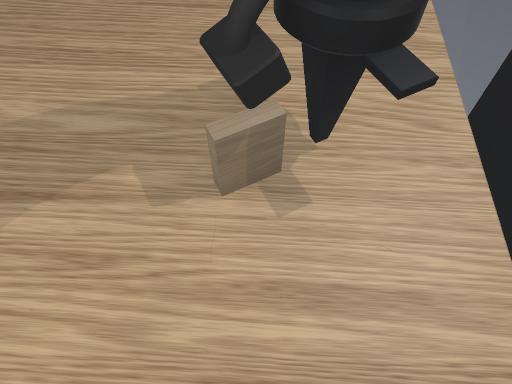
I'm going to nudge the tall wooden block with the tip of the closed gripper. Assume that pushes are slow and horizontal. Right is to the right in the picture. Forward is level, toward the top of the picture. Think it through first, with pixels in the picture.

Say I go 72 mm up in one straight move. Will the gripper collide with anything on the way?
Path of the gripper's tip: (318, 138) to (334, 62)
Height above the table: 12 mm to 84 mm
Nothing is in the way.
Answer: No
